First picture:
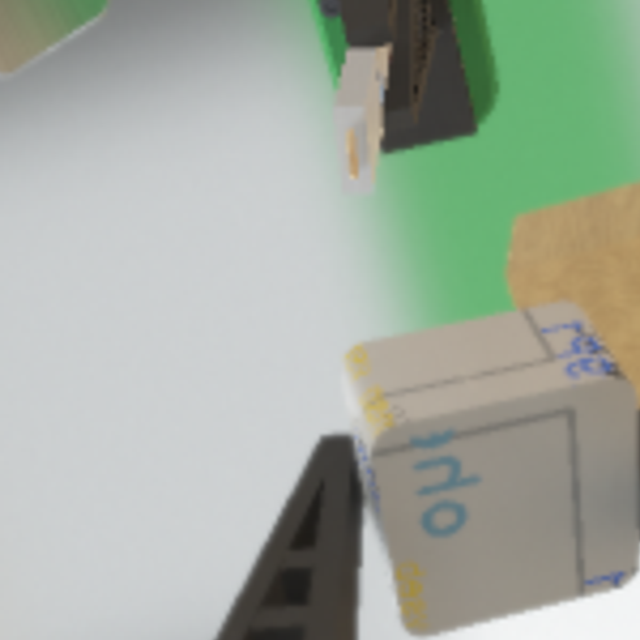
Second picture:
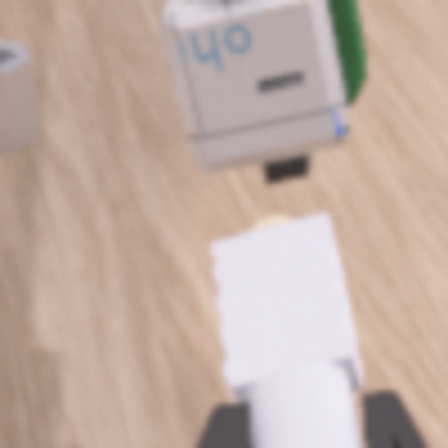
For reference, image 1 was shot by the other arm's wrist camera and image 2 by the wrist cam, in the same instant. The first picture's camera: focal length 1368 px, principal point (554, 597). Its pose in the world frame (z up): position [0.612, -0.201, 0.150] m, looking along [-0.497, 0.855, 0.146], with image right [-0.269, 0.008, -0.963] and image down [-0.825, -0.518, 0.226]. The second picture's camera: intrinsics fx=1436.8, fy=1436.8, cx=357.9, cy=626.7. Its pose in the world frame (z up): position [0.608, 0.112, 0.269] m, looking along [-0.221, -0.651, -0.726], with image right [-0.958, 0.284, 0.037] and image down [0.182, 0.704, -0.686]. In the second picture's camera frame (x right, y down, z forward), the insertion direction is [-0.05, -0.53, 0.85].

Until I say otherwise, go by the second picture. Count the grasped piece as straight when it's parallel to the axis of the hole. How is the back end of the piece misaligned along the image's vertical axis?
Tilted down
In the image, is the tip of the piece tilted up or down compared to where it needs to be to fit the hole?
up
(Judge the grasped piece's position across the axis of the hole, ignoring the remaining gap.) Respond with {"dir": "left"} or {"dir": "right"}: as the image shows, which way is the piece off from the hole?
{"dir": "left"}
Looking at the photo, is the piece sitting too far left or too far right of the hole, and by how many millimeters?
Too far left, 1.6 mm
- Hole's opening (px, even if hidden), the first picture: (478, 445)
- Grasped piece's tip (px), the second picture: (270, 218)
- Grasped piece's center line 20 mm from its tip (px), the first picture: (361, 110)
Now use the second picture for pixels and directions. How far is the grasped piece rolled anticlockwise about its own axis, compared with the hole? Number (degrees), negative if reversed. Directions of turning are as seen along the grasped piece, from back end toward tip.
2.6
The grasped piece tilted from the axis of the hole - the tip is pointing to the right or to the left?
Left
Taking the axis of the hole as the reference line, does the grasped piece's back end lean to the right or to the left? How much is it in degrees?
4.2 degrees right
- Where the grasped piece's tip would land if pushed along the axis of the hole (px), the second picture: (269, 84)
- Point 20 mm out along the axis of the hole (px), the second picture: (282, 114)
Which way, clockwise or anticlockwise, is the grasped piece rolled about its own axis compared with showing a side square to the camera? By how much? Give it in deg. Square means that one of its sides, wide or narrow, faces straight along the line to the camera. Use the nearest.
7.2 degrees anticlockwise
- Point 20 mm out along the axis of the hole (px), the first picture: (431, 346)
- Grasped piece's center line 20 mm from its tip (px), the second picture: (287, 331)
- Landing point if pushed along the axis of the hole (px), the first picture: (476, 431)
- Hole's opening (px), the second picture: (280, 82)
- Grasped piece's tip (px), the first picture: (349, 167)
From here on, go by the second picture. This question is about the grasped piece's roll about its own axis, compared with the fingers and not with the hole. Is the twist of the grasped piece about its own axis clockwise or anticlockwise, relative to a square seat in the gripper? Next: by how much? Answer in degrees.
9.3 degrees anticlockwise
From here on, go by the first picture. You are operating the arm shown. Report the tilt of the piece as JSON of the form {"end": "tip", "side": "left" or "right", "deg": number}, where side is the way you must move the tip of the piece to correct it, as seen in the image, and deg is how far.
{"end": "tip", "side": "right", "deg": 14.6}
